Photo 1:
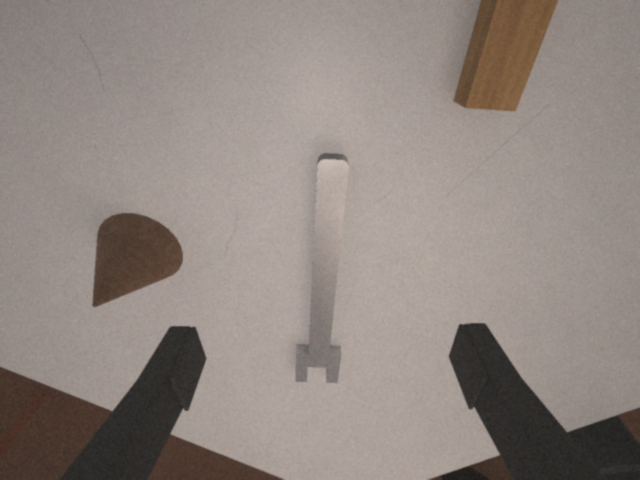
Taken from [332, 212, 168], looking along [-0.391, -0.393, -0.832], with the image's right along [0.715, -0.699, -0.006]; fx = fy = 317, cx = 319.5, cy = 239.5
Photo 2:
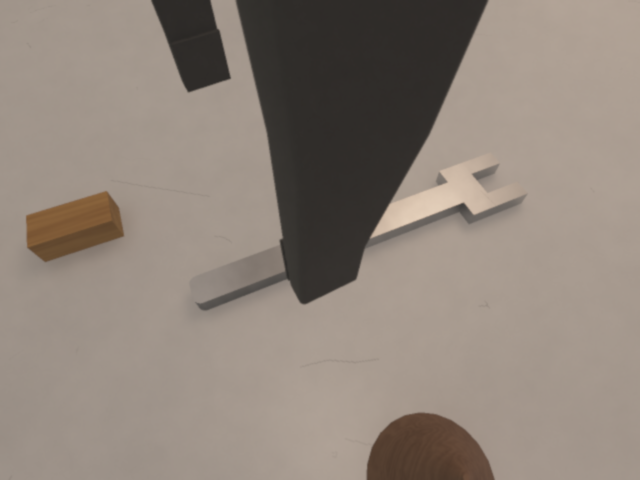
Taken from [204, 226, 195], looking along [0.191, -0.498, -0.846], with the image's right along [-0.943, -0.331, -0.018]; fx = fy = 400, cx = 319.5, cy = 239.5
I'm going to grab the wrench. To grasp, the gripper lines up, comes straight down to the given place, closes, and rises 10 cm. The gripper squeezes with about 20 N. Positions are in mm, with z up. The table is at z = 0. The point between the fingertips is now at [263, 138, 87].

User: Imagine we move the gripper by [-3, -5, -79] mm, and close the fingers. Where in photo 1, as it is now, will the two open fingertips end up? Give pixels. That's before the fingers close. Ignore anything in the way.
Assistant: [246, 241] and [408, 238]

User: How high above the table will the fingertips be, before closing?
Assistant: 8 mm

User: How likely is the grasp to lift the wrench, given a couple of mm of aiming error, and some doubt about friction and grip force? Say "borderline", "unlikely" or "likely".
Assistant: borderline

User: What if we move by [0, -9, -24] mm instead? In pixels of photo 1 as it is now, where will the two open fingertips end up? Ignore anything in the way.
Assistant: [234, 308] and [445, 306]

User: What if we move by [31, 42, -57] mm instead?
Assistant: [202, 164] and [420, 160]

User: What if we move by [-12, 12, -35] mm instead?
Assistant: [189, 282] and [392, 279]

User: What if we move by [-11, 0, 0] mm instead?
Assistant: [186, 355] and [428, 353]

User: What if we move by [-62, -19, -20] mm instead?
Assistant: [177, 379] and [357, 378]

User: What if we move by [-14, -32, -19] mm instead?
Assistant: [252, 353] and [450, 352]

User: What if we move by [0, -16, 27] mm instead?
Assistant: [216, 430] and [506, 429]

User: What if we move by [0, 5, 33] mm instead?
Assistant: [152, 423] and [481, 422]
